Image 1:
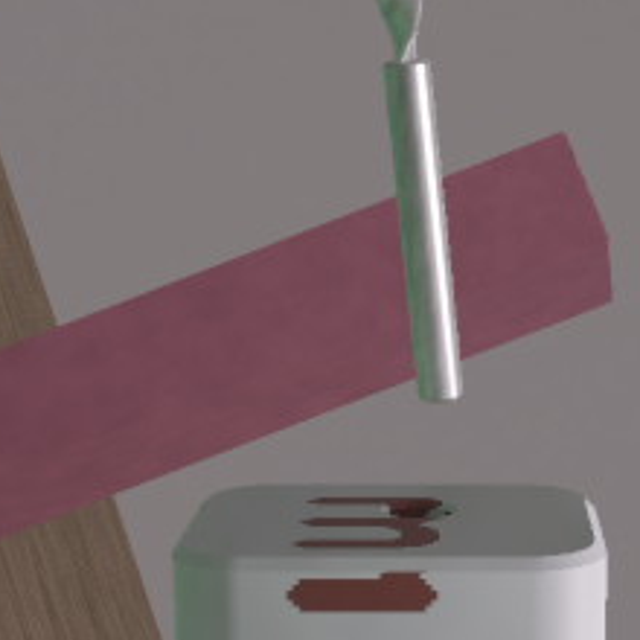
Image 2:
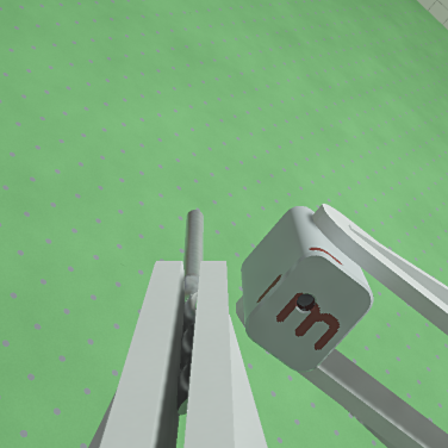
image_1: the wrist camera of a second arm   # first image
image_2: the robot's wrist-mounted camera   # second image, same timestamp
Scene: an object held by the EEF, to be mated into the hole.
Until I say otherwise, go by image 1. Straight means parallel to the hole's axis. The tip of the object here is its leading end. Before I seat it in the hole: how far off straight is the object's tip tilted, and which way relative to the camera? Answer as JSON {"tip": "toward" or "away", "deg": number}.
{"tip": "away", "deg": 5}
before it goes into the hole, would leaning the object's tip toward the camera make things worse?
no
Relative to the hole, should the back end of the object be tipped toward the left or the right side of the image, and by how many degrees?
Toward the right side, 6 degrees
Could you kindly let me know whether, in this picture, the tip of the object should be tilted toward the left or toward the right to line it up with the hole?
The tip should be tilted toward the left.
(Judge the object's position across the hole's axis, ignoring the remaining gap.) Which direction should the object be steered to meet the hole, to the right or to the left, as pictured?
It should be steered to the left.
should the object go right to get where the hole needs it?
no
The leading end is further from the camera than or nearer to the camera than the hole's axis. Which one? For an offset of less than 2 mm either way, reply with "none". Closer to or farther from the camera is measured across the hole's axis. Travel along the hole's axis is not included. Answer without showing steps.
Further
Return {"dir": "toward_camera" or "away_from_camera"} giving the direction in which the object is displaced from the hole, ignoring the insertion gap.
{"dir": "away_from_camera"}
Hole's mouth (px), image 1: (419, 509)
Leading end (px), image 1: (441, 398)
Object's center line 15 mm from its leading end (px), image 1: (421, 206)
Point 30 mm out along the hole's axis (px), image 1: (416, 7)
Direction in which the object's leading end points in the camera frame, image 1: [0.10, 0.95, 0.31]
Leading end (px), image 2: (195, 216)
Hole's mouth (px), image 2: (306, 303)
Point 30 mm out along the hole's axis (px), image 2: (325, 376)
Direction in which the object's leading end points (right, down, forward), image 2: [-0.03, -0.38, 0.92]
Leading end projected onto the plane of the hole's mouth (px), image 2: (195, 214)
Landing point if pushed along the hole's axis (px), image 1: (441, 417)
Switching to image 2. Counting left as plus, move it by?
-20.9 mm
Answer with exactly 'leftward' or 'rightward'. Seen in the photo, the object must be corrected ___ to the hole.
rightward
